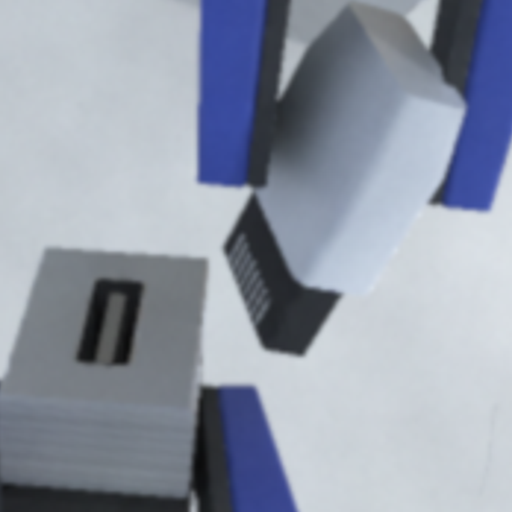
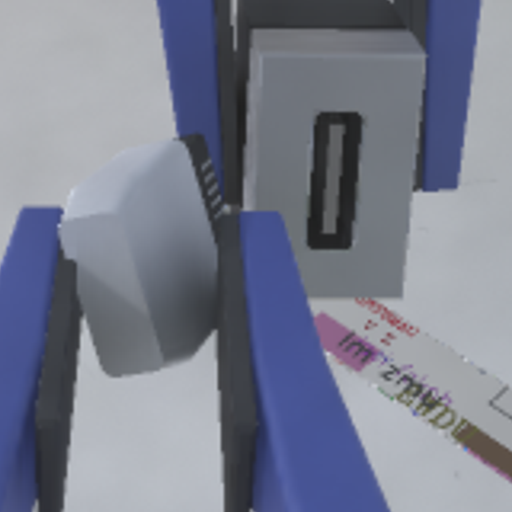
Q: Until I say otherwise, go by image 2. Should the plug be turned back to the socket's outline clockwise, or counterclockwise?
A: clockwise

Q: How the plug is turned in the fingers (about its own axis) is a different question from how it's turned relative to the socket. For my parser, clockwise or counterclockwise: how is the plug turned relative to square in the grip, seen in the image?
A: counterclockwise

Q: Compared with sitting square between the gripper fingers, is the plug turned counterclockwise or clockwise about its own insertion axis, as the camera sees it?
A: Counterclockwise

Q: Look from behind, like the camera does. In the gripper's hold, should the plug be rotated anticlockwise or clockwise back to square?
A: It should be rotated clockwise by 19 degrees.

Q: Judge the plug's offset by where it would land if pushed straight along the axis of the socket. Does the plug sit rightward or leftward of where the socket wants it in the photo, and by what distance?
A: Leftward, 15.0 mm

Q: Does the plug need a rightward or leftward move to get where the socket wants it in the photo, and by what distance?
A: Rightward, 15.0 mm

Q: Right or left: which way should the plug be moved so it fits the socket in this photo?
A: right

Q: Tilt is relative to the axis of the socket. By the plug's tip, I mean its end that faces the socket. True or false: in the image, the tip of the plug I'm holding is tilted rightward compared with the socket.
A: True

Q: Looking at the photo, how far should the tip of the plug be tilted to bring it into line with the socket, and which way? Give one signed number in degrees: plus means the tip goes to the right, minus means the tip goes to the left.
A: -19°

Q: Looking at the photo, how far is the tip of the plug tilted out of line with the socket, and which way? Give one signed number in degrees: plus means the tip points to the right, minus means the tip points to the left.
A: 19°

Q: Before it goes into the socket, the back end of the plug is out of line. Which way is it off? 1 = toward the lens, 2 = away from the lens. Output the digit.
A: 1
